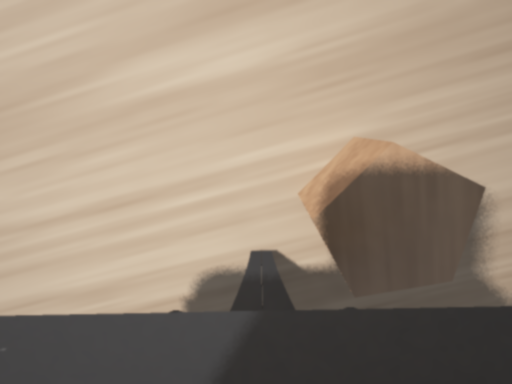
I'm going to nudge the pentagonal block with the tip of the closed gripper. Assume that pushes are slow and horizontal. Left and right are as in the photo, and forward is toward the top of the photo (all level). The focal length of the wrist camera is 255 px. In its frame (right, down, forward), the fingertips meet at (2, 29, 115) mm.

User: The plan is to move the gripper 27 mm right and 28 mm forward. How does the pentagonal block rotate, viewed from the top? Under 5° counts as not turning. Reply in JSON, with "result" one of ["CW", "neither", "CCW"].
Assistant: {"result": "CW"}
